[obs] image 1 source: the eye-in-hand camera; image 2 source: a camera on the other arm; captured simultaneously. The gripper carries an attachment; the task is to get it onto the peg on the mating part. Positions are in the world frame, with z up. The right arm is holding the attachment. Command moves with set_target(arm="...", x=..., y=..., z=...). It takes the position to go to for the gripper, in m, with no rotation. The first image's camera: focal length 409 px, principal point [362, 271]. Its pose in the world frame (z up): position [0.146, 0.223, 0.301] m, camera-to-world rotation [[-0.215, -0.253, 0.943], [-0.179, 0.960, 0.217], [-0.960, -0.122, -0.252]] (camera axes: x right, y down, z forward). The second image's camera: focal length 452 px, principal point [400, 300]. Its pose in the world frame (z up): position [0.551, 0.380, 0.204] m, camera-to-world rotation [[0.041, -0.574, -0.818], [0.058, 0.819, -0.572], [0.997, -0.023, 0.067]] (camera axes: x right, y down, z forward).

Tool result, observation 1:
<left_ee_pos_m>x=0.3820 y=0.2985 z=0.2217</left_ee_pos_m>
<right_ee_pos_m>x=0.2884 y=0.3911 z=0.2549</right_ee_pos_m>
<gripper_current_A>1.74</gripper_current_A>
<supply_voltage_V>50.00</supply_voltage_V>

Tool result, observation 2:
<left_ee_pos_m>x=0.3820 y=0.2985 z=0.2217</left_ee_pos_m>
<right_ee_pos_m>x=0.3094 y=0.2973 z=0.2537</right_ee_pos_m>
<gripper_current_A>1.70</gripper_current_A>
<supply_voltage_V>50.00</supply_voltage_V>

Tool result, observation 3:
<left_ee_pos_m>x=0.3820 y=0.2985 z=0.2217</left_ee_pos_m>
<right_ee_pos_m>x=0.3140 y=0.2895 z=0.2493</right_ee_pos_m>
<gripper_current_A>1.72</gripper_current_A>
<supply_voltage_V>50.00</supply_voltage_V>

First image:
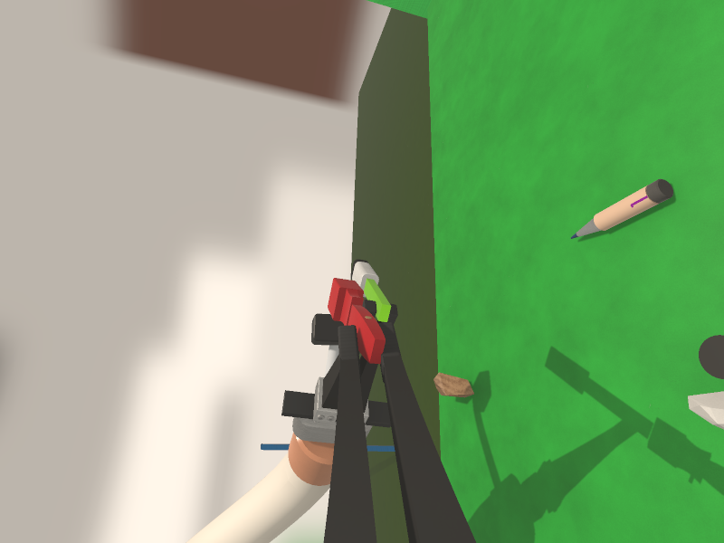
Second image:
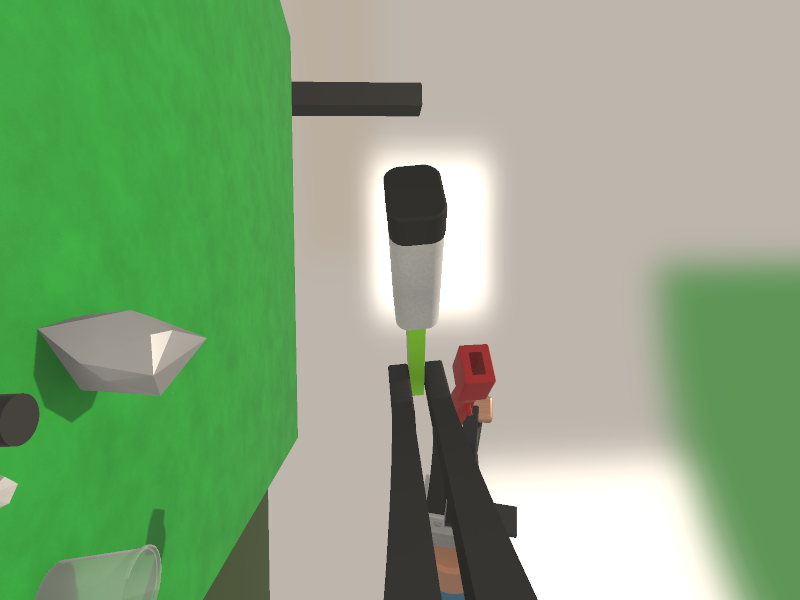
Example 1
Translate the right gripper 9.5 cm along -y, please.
set_target(arm="right", x=0.3140, y=0.1945, z=0.2493)
